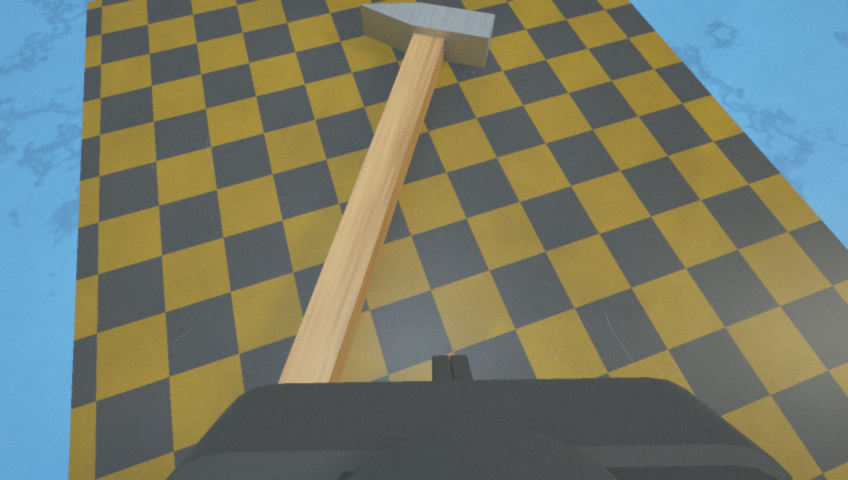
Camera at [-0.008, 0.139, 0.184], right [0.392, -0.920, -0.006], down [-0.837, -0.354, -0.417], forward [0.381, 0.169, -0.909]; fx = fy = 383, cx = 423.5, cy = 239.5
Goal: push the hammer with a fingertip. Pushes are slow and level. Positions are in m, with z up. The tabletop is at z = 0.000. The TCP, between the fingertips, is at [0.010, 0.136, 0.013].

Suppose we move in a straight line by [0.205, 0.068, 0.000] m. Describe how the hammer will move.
It slides, and turns counterclockwise by about 25° (seen from above).
